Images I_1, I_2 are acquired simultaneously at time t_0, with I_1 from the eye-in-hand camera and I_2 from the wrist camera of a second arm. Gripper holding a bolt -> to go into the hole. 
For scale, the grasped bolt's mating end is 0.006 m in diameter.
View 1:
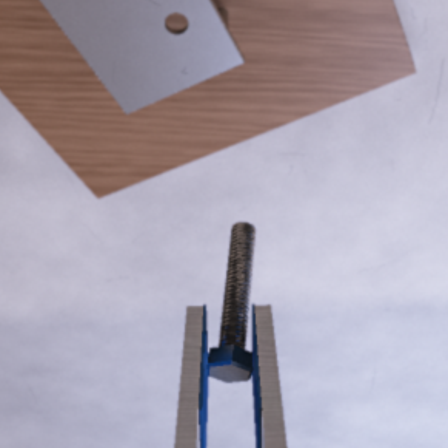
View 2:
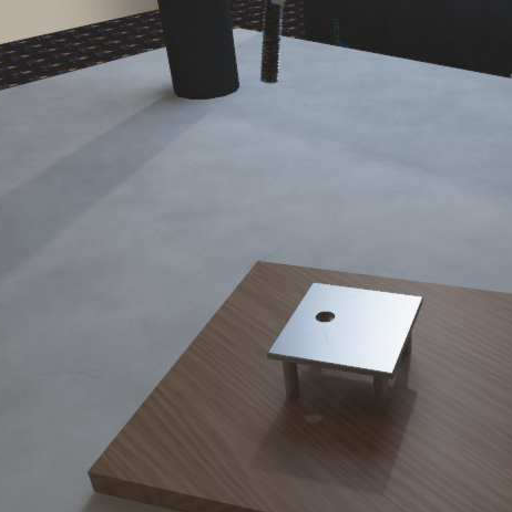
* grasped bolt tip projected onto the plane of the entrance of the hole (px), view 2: [290, 299]
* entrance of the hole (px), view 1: [176, 23]
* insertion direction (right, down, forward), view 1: [-0.01, -0.81, 0.58]
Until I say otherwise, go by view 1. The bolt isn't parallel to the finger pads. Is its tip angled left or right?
right
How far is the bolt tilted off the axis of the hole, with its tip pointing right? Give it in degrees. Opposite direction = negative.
+6
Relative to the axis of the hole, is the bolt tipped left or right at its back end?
left
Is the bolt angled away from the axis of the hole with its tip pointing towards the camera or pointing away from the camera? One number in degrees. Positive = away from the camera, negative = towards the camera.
-7
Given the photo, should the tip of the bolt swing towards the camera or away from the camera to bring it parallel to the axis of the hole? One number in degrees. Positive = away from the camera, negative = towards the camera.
+7
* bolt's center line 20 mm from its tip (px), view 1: [236, 303]
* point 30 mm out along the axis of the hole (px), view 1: [173, 87]
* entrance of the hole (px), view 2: [325, 316]
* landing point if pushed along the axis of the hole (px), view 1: [237, 21]
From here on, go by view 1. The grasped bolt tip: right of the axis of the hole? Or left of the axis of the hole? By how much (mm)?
18.0 mm right
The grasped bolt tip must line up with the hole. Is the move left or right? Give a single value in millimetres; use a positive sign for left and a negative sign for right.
+18.0
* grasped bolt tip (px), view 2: [268, 81]
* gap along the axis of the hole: 82.6 mm
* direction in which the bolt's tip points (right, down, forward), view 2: [-0.13, 0.84, 0.53]
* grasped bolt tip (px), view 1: [243, 228]
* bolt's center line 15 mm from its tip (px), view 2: [271, 31]
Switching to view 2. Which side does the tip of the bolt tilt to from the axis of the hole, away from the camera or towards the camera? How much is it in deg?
0°
